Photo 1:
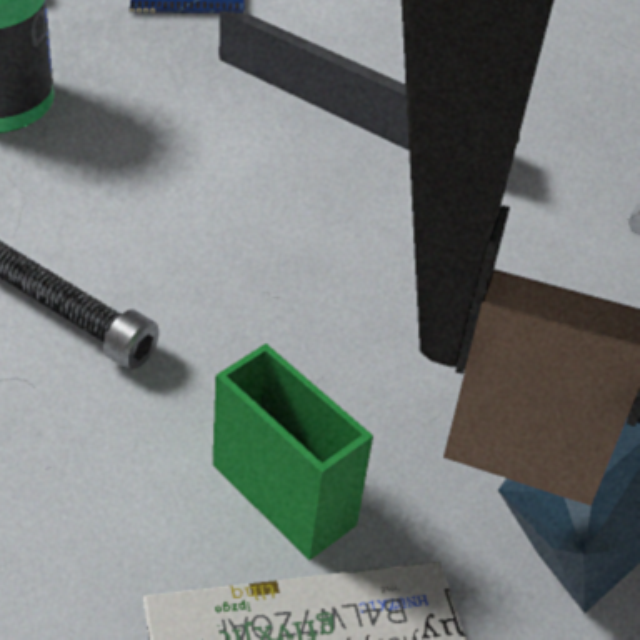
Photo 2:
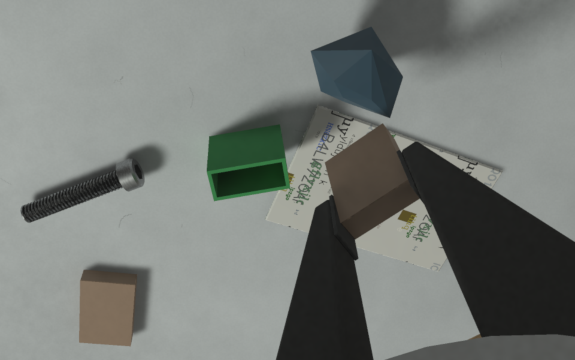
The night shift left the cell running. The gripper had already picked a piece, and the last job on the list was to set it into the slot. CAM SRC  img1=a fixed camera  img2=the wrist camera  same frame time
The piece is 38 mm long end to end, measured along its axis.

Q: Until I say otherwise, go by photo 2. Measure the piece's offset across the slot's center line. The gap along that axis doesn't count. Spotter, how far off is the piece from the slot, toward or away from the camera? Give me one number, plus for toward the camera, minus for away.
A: +11 mm
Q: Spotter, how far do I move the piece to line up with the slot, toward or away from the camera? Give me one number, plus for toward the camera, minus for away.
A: -11 mm
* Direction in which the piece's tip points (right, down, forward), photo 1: [0.03, 0.72, 0.69]
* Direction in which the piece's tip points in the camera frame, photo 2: [-0.07, -0.50, 0.86]
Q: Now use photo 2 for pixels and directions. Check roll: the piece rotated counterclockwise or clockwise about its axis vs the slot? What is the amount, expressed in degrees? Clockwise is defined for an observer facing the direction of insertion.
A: 28.0° counterclockwise
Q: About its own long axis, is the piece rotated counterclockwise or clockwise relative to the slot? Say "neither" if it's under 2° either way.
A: Counterclockwise
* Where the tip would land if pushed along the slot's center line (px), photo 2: (352, 132)
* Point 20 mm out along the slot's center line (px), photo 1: (300, 332)
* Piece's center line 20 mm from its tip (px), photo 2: (370, 180)
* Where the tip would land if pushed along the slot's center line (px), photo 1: (504, 512)
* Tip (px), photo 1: (520, 464)
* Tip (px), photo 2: (359, 150)
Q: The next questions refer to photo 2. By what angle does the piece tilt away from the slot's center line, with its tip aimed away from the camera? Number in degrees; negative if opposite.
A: 0.0
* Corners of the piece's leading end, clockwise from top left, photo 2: (324, 162), (382, 122), (394, 138), (337, 177)
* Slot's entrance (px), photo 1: (292, 404)
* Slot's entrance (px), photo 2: (248, 180)
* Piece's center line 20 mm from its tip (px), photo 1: (545, 386)
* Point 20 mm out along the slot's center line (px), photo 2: (250, 209)
